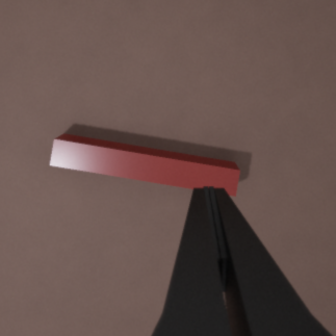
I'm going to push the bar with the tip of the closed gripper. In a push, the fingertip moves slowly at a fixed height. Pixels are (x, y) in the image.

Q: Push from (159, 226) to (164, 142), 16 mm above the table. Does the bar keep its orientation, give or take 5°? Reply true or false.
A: false
